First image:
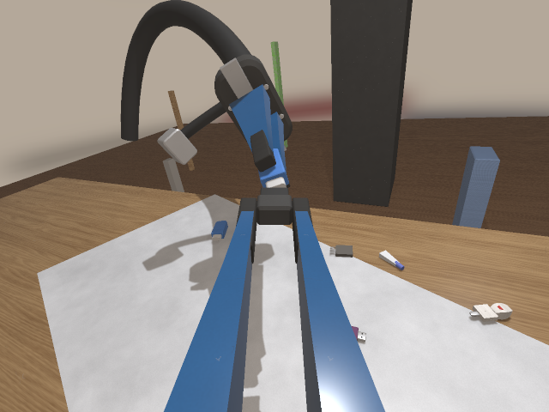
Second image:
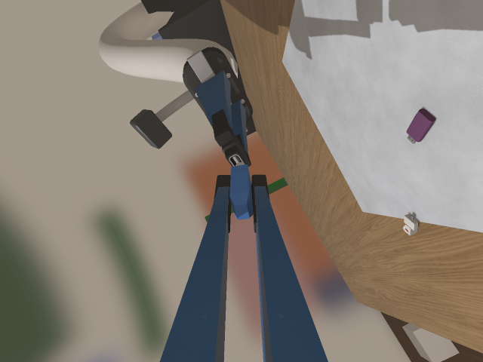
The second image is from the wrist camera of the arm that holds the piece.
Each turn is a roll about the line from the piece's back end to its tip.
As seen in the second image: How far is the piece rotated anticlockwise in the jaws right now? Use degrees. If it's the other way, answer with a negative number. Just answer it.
9.9

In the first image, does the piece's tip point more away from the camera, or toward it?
toward

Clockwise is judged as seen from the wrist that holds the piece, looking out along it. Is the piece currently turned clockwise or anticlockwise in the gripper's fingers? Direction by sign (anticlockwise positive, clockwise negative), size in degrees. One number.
9.9
